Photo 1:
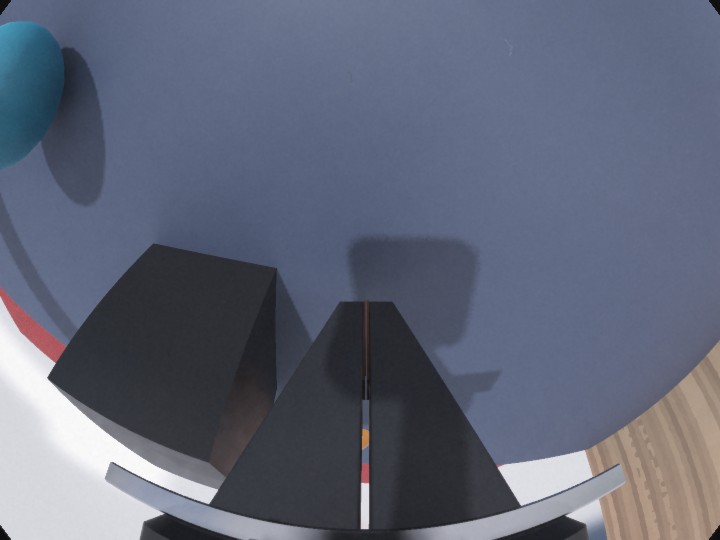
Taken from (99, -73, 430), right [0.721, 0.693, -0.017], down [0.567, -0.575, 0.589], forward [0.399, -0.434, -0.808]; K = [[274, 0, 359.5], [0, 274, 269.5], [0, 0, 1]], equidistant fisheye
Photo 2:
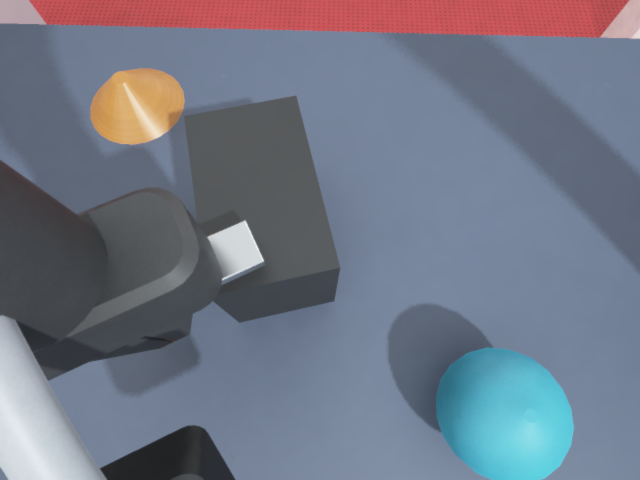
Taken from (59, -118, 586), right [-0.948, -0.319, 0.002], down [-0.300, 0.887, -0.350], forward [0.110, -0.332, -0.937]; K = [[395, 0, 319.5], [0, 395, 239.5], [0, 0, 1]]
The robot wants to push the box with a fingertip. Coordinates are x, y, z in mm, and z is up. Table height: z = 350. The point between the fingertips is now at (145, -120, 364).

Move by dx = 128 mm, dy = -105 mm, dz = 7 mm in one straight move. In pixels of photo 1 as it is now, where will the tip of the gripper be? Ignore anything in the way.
(386, 459)

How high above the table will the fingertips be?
21 mm

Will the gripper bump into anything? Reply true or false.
false
